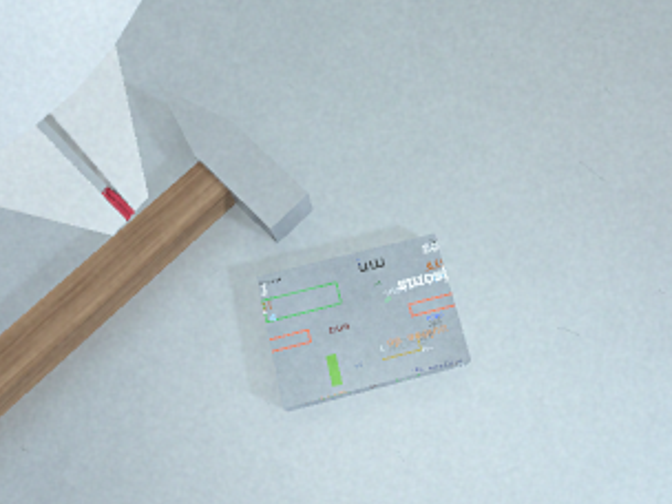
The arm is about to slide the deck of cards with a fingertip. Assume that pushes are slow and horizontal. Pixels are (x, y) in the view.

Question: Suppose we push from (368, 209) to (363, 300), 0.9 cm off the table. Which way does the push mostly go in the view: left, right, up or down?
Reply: down

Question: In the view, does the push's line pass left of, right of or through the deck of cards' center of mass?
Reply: Through it

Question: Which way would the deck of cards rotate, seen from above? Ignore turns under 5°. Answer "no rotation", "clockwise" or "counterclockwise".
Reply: no rotation
